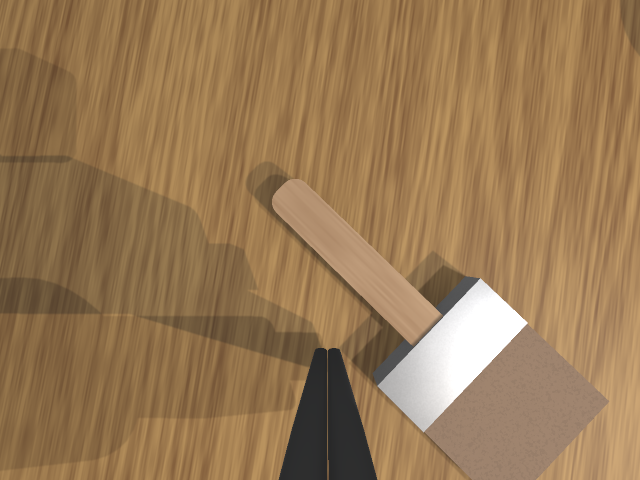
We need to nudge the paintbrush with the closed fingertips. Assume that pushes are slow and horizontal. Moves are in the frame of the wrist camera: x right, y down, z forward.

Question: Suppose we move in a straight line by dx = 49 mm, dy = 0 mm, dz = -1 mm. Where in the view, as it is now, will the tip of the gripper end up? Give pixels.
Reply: (440, 362)

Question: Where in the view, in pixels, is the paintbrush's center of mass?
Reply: (440, 343)

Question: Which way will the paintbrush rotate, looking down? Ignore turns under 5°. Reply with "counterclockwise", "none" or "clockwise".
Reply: counterclockwise
